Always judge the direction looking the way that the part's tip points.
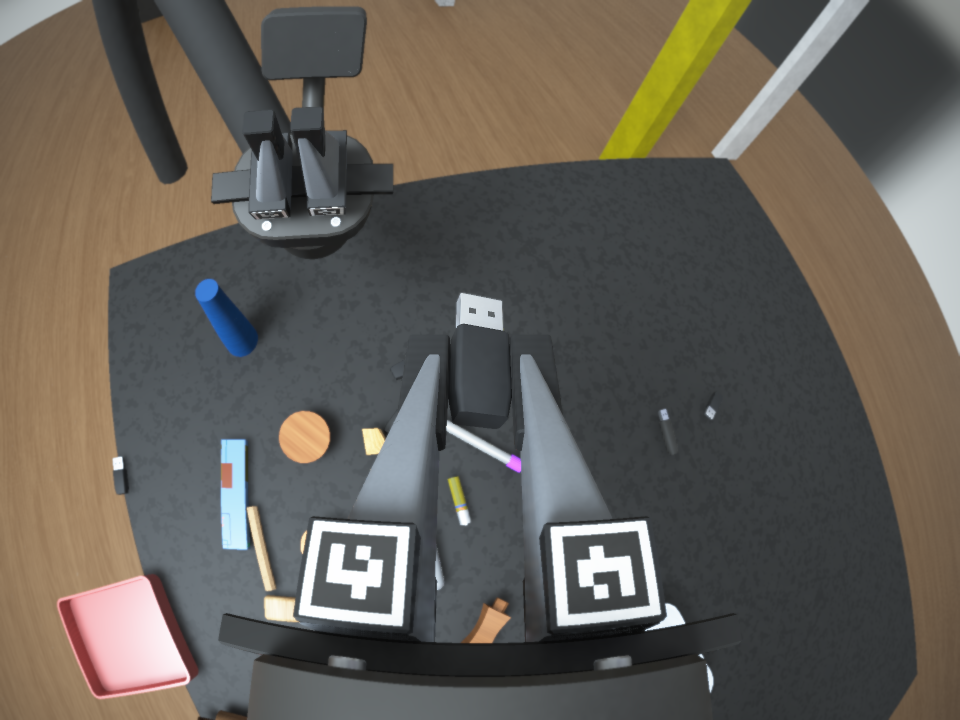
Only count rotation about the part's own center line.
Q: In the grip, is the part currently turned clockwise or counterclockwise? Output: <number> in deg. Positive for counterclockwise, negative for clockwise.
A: -17
